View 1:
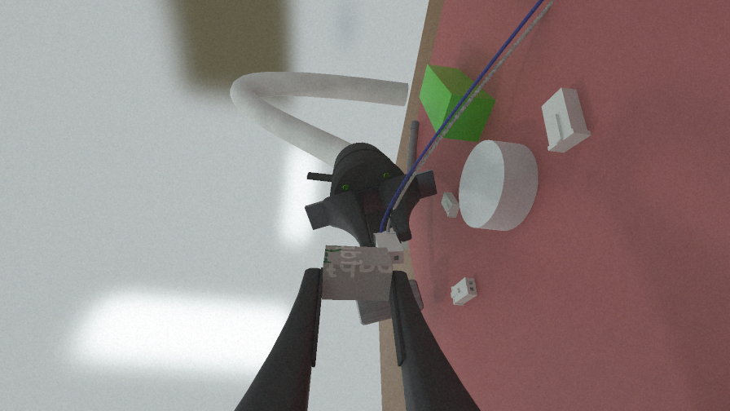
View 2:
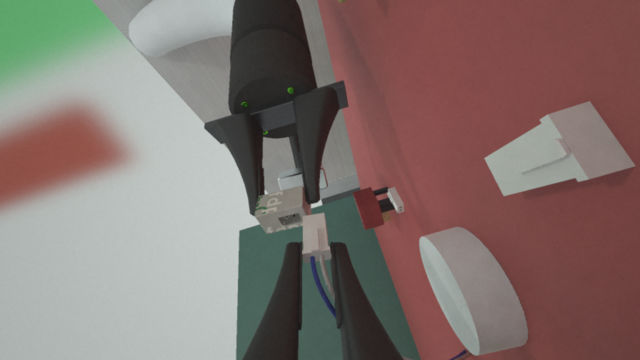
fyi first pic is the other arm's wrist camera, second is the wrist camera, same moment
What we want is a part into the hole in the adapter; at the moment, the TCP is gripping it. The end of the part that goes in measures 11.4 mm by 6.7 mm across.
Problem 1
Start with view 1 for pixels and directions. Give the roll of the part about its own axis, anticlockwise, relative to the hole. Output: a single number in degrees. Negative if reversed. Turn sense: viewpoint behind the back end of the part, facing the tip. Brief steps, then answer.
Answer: Across its tip, its midline runs from (379,259) to (403,257)
Matched to the hole, that would run from (379,257) to (403,258)
So it's rolled about 7° clockwise
So: -7
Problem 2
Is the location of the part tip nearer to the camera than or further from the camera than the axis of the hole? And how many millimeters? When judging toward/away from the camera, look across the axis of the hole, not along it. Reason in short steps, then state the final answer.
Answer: View 1: tip at (391,258), hole at (363,261)
View 2: tip at (314,218), hole at (290,219)
Let g be the gap along the axis, d the offset away from view 1's camera, and s the offset to the right in view 1
s ≈ 13.1 mm
In view 1 it looks -0.6 mm out along the axis: 0.52 g - 0.85 d + 0.09 s = -0.6
In view 2 it looks -1.1 mm out along the axis: 0.76 g - 0.65 d - 0.05 s = -1.1
Solving: g = 2.5 mm, d = 3.6 mm
So: further, 3.6 mm
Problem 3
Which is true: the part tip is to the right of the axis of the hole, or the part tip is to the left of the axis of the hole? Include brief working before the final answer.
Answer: Tip at (391,258), hole at (363,261)
Gap along the axis ≈ 2.4 mm
Pushed straight in, it lands at (392,261)
Its miss has a component of 28.3 px to the right
Scale that way ≈ 2.17 px/mm
Offset = 28.3 / 2.17 = 13.0 mm
So: right
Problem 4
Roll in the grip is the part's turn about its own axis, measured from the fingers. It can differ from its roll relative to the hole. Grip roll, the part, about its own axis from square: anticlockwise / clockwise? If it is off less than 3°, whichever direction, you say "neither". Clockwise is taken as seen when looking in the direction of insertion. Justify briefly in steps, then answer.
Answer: Across its tip, its midline runs from (379,259) to (403,257)
Square in the fingers, that would run from (380,261) to (403,255)
So it's rolled about 13° anticlockwise
So: anticlockwise
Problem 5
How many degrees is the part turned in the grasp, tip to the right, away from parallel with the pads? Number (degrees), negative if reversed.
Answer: 0
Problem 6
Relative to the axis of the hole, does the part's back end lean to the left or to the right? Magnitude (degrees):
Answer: right, 1°
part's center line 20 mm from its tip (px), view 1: (385,241)
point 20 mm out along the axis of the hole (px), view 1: (360,241)
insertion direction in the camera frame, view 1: [0.08, 0.32, -0.94]
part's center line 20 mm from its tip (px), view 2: (316,249)
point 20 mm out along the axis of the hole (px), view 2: (288,251)
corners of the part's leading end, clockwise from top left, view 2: (302,215), (324,212), (325,221), (305,224)
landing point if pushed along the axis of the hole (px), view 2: (314,215)
